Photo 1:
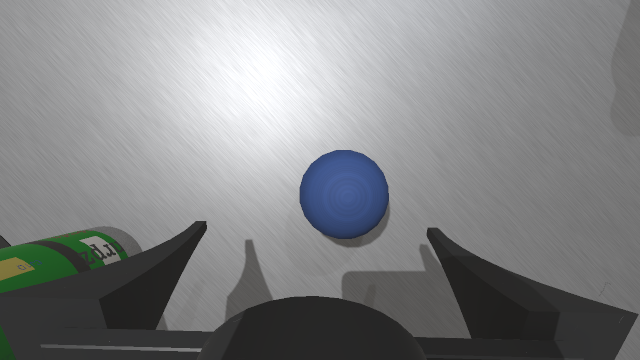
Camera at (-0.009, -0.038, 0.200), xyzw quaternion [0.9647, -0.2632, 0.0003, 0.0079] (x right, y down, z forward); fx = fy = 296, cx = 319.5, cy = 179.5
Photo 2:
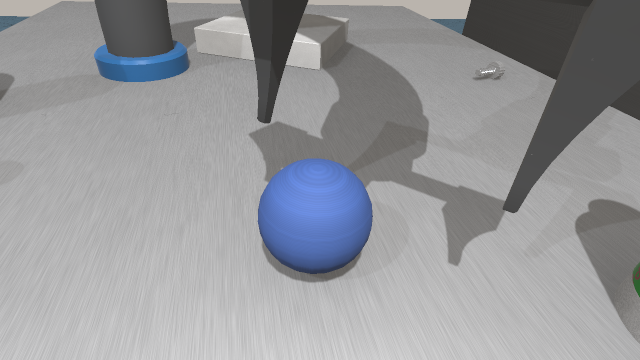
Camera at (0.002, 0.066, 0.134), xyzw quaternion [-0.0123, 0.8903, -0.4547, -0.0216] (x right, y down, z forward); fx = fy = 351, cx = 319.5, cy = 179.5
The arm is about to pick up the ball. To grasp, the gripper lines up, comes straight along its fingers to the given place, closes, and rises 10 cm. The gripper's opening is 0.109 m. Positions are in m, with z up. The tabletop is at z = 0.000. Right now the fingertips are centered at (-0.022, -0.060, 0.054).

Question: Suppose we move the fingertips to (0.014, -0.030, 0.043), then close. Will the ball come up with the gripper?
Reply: No.
